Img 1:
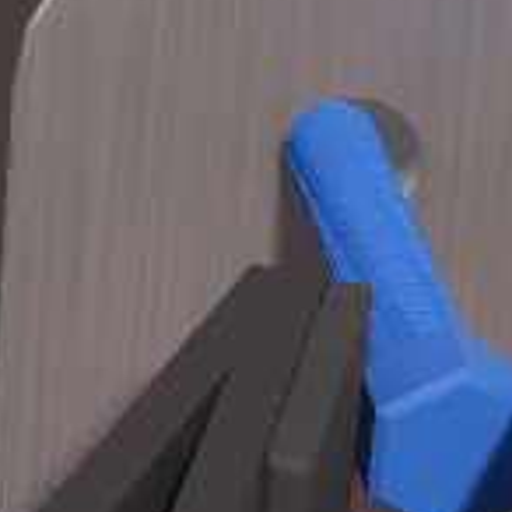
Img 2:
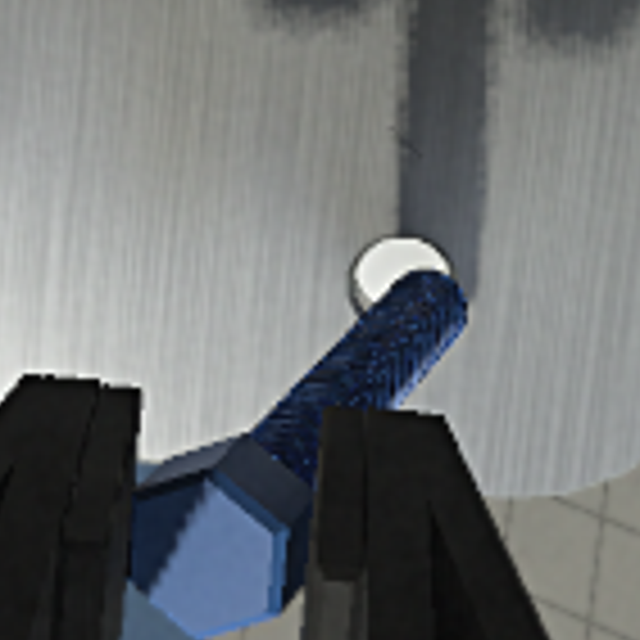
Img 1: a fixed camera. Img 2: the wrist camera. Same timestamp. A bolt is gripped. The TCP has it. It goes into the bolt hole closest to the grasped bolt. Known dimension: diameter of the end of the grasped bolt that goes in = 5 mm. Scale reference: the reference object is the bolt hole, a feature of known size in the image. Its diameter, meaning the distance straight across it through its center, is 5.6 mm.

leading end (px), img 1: (329, 142)
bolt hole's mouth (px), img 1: (361, 155)
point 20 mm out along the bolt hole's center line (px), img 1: (304, 311)
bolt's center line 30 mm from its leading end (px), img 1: (429, 389)
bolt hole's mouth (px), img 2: (402, 285)
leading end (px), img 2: (429, 306)
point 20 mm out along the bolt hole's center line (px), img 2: (405, 412)
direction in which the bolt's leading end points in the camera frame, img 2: [0.33, -0.21, 0.92]
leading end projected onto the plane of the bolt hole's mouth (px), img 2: (429, 301)
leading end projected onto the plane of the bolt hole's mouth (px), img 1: (332, 136)
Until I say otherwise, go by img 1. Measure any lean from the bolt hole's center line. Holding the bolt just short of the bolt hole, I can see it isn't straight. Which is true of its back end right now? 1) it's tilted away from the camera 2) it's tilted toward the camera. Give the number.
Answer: 2
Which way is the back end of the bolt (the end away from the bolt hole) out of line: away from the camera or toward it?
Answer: Toward it
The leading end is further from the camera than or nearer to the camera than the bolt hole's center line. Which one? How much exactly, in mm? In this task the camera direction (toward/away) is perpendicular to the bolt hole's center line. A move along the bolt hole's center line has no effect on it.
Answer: nearer, 0.4 mm
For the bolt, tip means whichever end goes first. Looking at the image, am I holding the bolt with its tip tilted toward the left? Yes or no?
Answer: Yes
